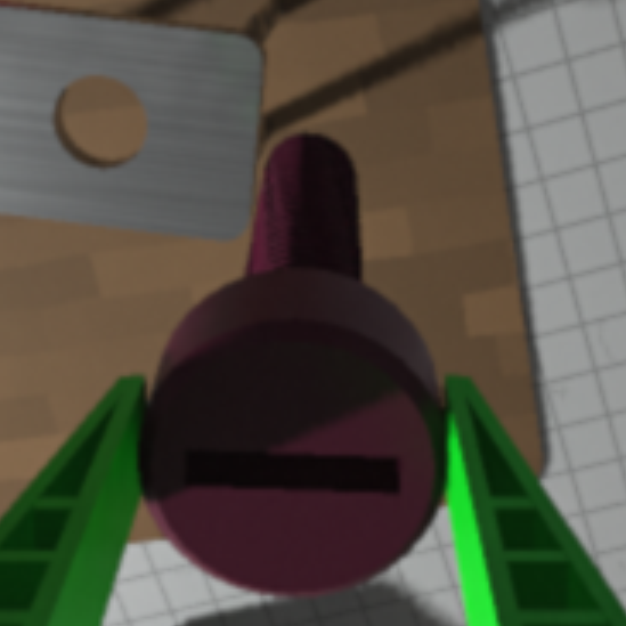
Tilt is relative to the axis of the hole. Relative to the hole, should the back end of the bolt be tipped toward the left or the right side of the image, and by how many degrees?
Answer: Toward the left side, 4 degrees
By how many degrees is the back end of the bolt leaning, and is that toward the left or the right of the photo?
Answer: 4°, toward the right.
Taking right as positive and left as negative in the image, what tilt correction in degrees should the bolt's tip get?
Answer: 4°
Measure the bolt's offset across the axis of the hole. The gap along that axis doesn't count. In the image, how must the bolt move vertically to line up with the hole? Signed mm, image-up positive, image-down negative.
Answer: +6.9 mm
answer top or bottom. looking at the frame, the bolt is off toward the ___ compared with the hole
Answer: bottom
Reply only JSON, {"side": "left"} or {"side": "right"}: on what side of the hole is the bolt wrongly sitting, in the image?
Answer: {"side": "right"}
